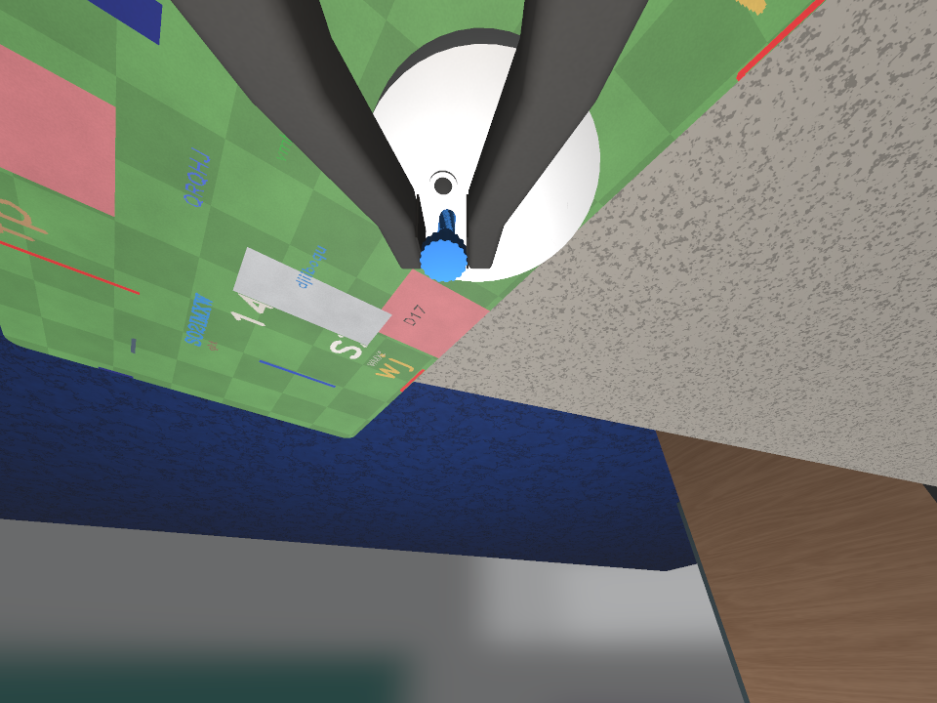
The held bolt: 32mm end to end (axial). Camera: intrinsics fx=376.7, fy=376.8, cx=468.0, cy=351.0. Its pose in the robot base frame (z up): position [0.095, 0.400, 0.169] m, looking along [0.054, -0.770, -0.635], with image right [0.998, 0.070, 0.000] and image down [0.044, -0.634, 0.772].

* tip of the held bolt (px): (447, 216)
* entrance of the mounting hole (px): (443, 186)
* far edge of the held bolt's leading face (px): (446, 224)
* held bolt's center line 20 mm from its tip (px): (445, 243)
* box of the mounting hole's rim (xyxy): [434, 177, 452, 194]
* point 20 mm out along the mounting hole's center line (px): (440, 213)
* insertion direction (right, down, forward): [0.00, -0.77, 0.64]
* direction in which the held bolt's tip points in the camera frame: [0.00, -0.69, 0.73]
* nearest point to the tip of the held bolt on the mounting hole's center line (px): (440, 216)
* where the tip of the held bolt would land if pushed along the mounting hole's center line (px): (449, 186)
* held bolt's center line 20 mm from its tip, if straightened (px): (445, 250)
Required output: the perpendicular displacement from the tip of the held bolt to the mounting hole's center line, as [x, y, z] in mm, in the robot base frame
[-2.5, -0.1, 0.0]
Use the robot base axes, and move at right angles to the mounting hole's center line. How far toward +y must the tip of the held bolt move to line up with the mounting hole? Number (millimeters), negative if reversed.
-0.1
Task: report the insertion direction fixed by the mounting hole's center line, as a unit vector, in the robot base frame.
[0.00, 0.00, -1.00]
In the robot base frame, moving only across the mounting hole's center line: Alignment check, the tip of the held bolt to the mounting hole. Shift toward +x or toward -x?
-x
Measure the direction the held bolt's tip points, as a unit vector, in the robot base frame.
[0.01, -0.12, -0.99]
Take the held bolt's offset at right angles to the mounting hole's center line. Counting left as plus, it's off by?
-2.5 mm
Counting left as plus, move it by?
2.5 mm
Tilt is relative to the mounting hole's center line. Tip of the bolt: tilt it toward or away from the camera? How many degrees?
Toward, 7°
